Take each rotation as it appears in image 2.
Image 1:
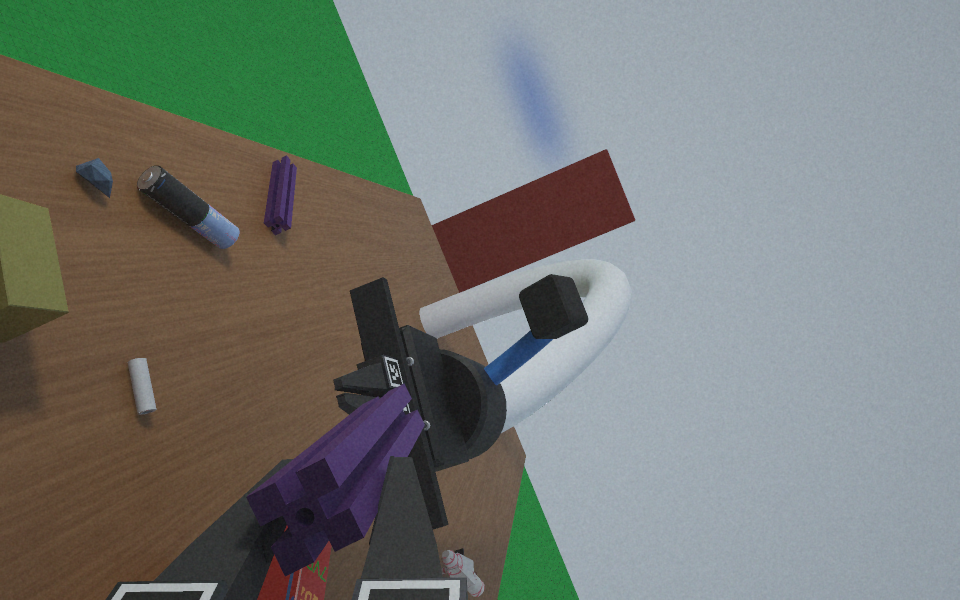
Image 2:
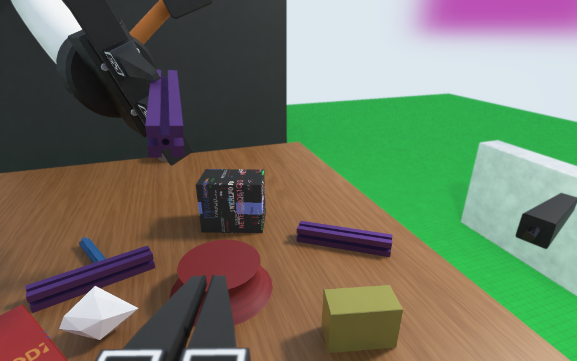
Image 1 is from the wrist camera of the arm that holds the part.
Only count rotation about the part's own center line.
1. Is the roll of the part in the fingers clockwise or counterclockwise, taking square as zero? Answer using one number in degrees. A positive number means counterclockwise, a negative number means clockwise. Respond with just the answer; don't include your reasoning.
-25
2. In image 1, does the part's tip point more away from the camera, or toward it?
away
